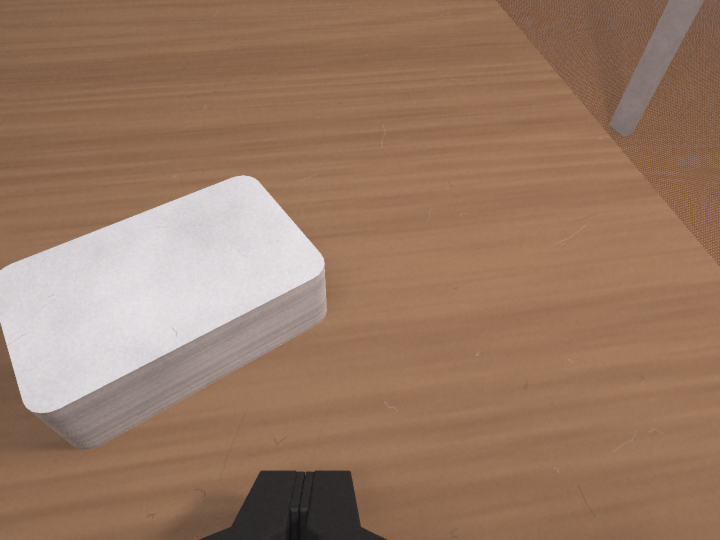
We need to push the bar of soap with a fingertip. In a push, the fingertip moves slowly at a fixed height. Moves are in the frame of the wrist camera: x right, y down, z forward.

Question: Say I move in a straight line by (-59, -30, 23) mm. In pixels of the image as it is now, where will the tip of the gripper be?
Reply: (109, 371)

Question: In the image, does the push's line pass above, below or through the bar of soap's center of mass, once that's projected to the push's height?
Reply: Below it

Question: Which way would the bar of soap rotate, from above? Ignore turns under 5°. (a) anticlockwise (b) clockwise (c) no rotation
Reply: b

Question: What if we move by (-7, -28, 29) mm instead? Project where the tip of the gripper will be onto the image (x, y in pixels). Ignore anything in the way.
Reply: (294, 371)

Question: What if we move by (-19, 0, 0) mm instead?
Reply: (227, 510)
